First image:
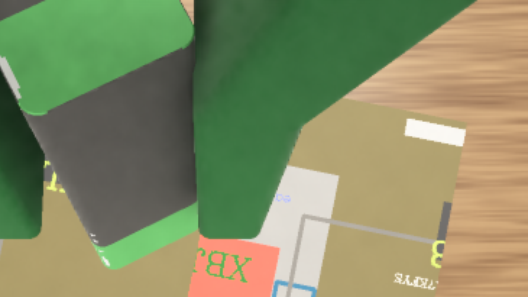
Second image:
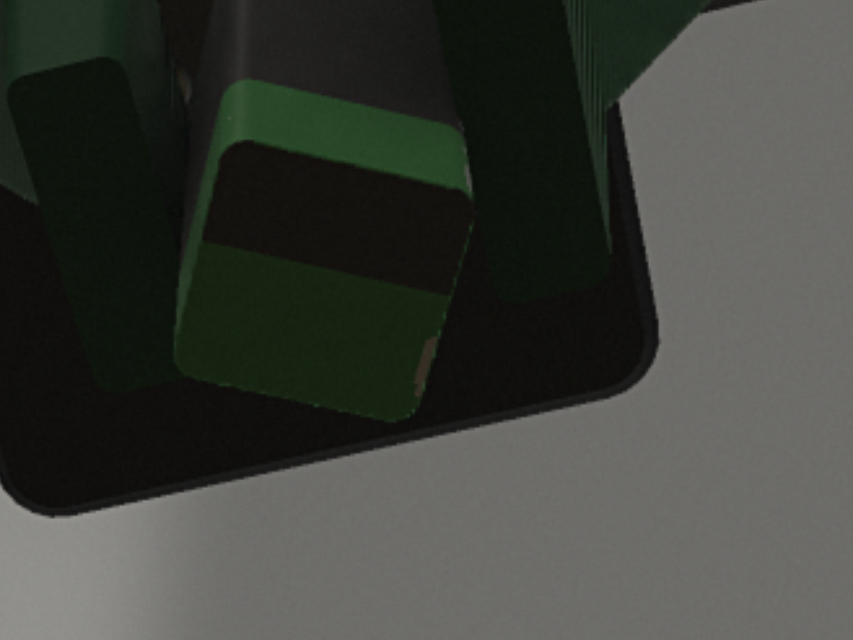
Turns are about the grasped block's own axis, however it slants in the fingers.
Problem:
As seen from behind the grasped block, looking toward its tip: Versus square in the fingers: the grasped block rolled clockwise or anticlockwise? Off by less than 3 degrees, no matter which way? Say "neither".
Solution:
Anticlockwise
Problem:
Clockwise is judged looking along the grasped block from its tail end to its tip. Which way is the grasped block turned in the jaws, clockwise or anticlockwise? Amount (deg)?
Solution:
Anticlockwise, 27 degrees
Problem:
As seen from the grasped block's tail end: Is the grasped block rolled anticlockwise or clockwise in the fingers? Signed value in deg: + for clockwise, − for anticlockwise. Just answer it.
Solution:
-27
